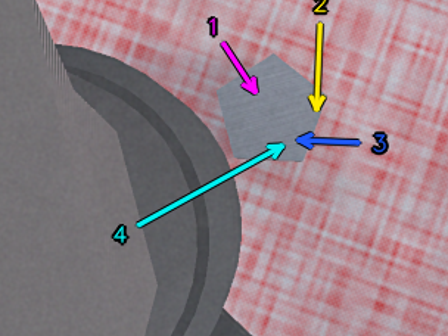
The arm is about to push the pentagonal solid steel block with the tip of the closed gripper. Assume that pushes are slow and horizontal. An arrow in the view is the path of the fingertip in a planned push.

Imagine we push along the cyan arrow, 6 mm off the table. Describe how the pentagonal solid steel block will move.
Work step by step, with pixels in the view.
The push goes from [138, 225] to [281, 146].
In the view, it goes mostly right.
The center of mass is at [271, 114].
The push's line passes below the center of mass.
Pushing right, below the center of mass, turns it counterclockwise.
Answer: It slides, and turns counterclockwise by about 30° (seen from above).
